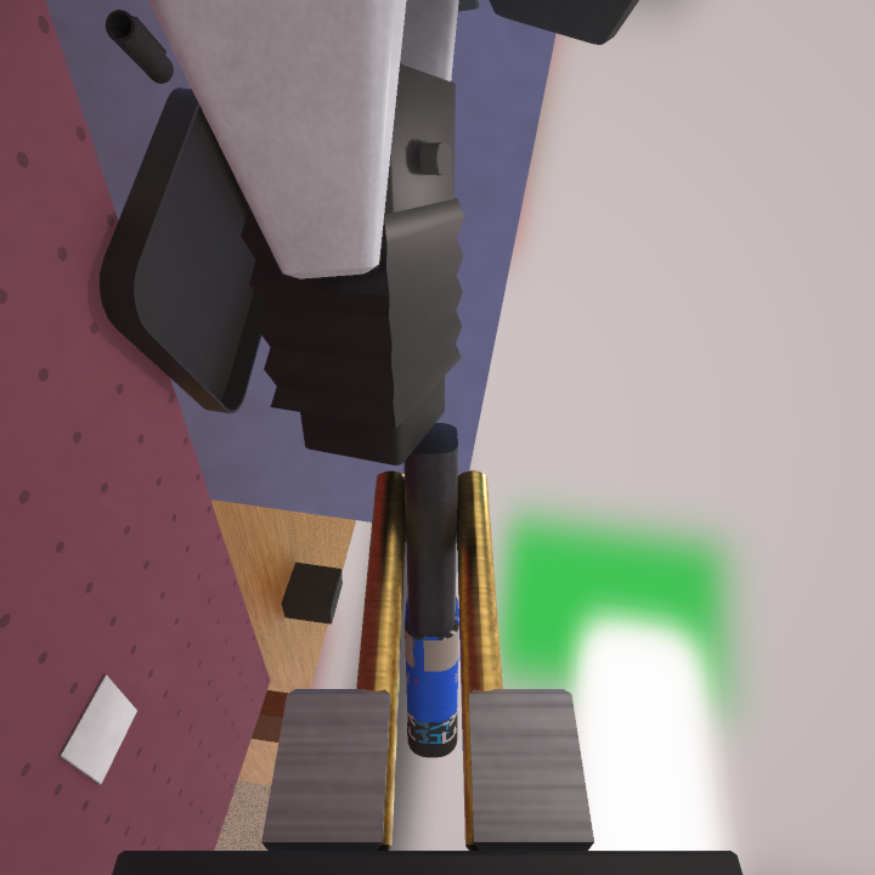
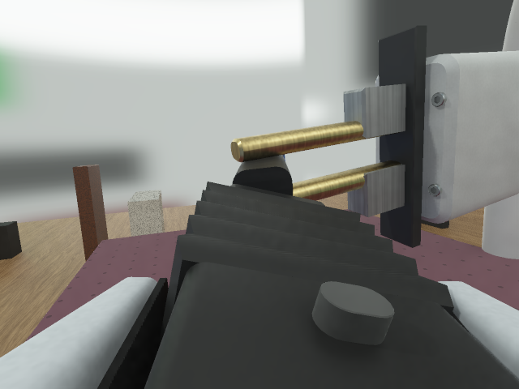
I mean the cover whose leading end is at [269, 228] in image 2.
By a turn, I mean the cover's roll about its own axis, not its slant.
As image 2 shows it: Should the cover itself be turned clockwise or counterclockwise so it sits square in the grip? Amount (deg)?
13.1° counterclockwise
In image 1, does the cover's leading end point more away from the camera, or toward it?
Away
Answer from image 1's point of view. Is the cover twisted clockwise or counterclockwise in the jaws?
Clockwise
